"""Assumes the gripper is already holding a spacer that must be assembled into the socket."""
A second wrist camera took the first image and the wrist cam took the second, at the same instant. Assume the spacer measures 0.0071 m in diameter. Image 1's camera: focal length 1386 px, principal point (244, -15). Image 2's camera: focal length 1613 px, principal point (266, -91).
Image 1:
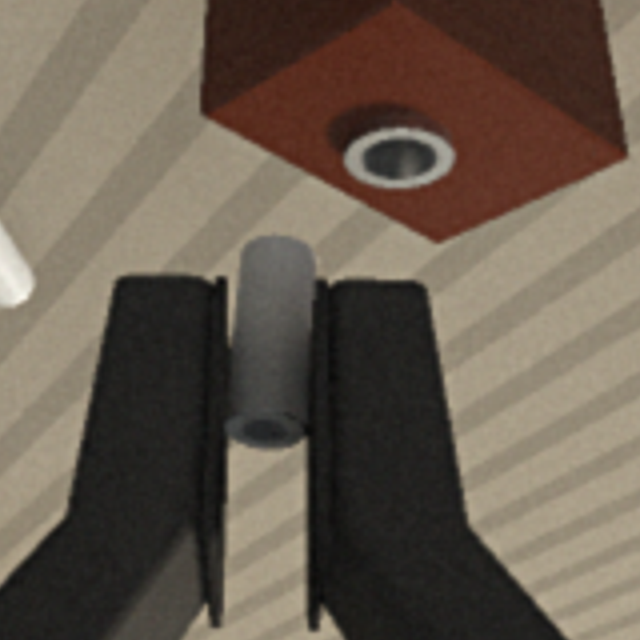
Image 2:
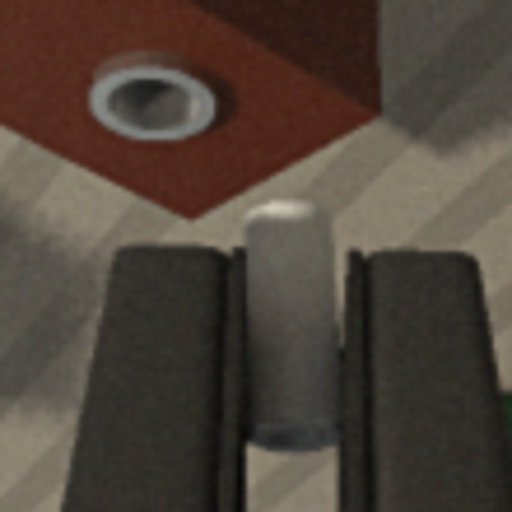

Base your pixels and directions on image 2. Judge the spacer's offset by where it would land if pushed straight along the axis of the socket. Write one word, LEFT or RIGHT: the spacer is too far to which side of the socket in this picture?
RIGHT
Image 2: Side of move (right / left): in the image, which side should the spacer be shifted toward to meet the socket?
Left
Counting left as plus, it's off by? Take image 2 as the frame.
-11.6 mm
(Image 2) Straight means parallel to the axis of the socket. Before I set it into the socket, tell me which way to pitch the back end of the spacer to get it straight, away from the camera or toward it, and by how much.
Toward the camera by 5°
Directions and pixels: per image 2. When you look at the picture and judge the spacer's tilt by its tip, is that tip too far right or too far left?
The tip is too far left.
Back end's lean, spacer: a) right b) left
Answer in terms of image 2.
a
